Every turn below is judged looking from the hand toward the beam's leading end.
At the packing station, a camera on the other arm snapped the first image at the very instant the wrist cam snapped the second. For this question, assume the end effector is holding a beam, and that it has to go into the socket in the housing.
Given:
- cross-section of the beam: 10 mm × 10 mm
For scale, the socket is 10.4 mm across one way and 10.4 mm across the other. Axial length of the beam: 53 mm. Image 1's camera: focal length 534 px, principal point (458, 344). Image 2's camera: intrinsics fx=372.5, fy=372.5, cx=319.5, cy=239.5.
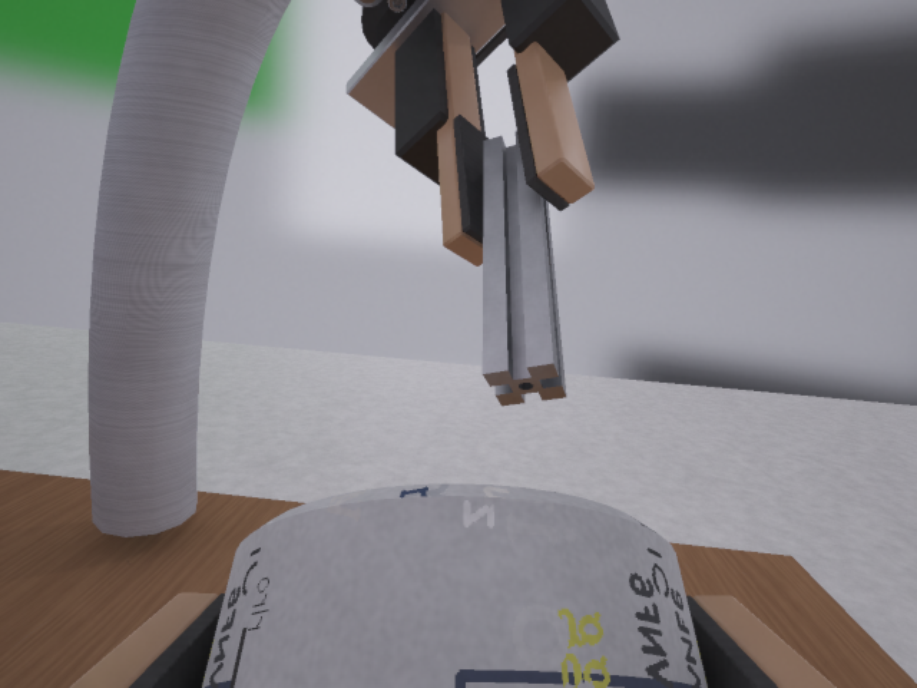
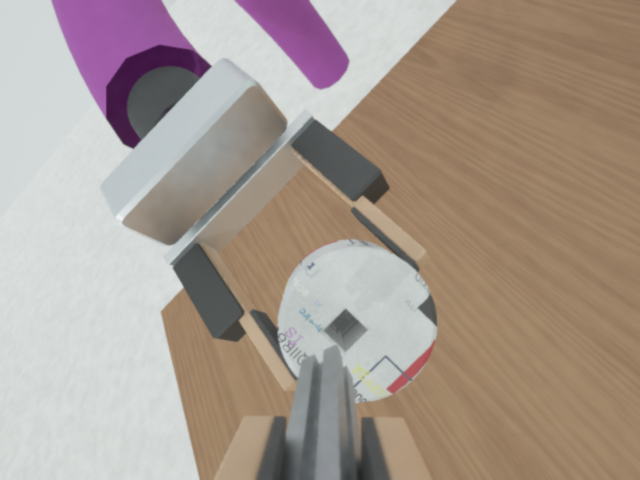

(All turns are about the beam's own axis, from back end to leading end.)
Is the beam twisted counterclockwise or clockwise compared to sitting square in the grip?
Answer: counterclockwise
